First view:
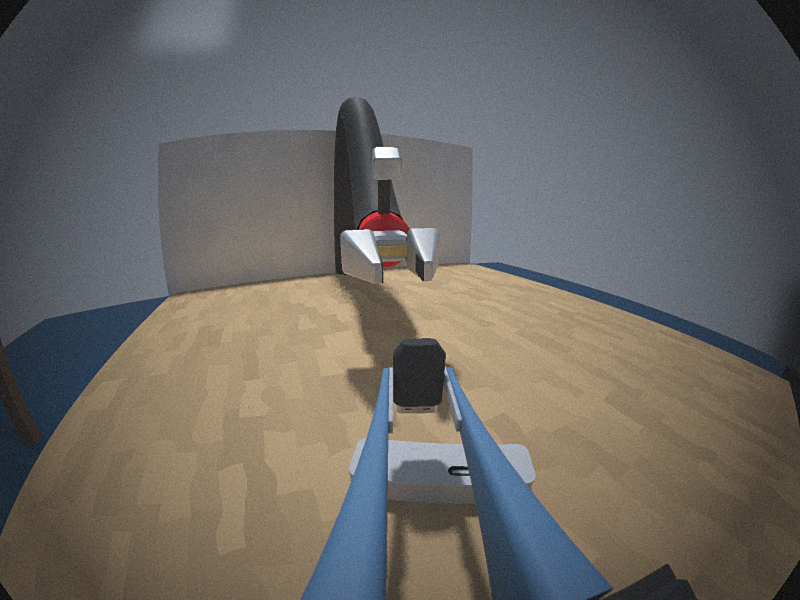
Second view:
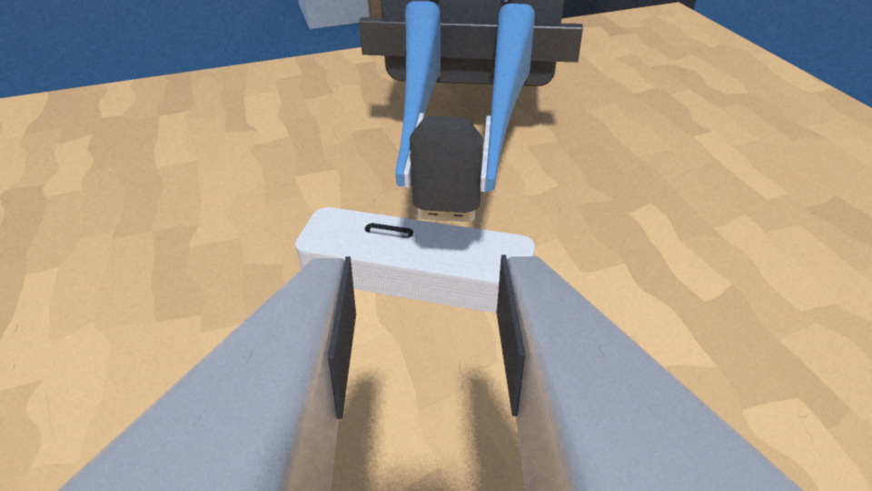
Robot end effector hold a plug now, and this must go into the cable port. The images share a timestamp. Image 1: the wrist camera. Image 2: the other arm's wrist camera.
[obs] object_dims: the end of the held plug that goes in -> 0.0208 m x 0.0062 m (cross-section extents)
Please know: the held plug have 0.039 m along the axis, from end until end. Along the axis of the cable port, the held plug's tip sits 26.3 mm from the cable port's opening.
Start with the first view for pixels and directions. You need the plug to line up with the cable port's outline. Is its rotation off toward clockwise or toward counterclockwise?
It's off toward counterclockwise.
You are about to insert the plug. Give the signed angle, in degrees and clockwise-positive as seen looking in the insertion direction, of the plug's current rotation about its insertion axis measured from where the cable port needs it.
-7.7°
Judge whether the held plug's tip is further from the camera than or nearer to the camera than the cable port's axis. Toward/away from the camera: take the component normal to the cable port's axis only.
further
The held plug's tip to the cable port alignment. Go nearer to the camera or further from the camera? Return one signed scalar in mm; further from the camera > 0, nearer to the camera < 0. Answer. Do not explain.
-14.3
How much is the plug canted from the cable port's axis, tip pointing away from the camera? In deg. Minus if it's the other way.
0.0
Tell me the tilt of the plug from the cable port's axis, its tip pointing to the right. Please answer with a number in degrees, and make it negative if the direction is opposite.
0.0
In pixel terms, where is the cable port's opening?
(468, 471)
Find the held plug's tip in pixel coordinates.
(416, 410)
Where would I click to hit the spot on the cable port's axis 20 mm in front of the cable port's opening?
(475, 444)
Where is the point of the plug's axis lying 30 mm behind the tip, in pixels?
(419, 358)
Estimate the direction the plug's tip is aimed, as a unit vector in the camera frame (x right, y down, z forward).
[0.00, 0.95, 0.32]
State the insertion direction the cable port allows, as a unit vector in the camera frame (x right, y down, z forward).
[0.00, 0.95, 0.32]
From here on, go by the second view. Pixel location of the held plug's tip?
(446, 215)
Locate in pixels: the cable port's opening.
(389, 230)
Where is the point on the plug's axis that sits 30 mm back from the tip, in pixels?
(446, 145)
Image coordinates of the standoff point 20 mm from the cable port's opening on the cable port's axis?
(385, 192)
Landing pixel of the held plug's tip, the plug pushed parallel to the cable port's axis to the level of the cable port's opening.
(446, 268)
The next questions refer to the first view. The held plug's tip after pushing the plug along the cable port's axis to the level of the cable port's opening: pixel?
(414, 446)
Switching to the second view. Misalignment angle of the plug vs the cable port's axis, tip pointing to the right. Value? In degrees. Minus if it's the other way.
0.0
